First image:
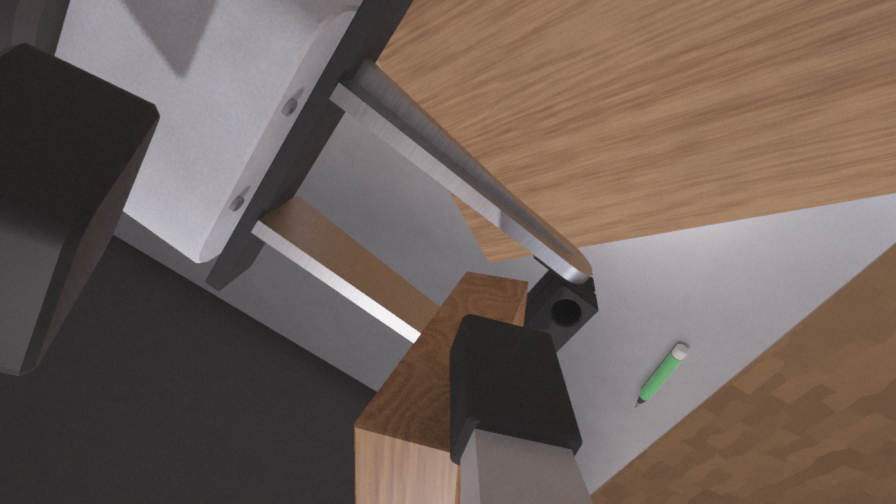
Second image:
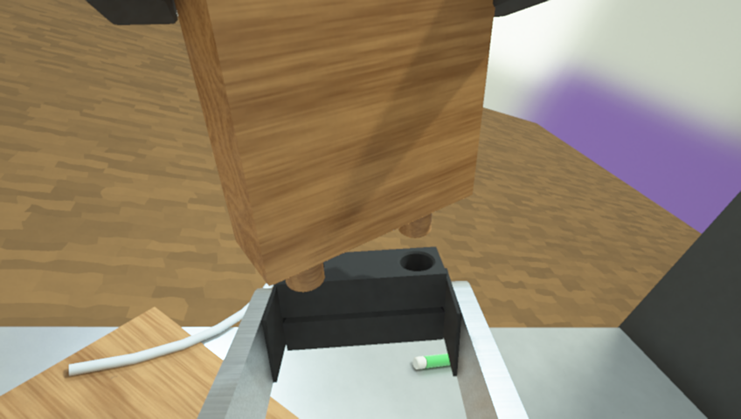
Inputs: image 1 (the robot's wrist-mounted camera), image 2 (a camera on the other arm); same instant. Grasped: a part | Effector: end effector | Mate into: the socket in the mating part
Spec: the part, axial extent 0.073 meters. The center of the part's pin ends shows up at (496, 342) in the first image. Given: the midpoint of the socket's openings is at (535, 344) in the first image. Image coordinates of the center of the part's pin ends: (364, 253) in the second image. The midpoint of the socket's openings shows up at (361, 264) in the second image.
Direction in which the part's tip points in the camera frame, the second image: [0.03, 0.84, 0.55]
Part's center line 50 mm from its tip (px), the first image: (445, 462)
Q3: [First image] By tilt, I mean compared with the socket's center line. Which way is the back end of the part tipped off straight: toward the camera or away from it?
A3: The back end is tipped toward the camera.
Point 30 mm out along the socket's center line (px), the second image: (355, 157)
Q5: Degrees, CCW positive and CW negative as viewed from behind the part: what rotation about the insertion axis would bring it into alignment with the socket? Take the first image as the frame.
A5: -31°
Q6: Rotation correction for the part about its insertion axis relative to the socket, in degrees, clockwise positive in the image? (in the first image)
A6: +31
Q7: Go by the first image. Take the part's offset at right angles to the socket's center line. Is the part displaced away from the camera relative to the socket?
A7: No
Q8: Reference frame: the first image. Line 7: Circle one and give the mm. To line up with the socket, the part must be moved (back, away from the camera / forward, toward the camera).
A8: Back, away from the camera, 6.4 mm
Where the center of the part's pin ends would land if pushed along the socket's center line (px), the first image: (500, 322)
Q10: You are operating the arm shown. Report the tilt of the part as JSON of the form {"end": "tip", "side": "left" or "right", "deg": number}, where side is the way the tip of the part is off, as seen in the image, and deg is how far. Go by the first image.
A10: {"end": "tip", "side": "right", "deg": 6}
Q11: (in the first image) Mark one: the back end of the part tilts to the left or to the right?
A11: left
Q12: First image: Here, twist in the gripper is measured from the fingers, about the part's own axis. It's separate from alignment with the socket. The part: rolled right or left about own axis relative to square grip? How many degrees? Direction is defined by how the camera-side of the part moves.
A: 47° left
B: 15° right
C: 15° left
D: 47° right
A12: C
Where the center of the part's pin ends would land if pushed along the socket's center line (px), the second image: (366, 294)
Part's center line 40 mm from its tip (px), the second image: (355, 74)
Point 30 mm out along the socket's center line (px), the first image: (531, 409)
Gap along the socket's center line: 11.7 mm
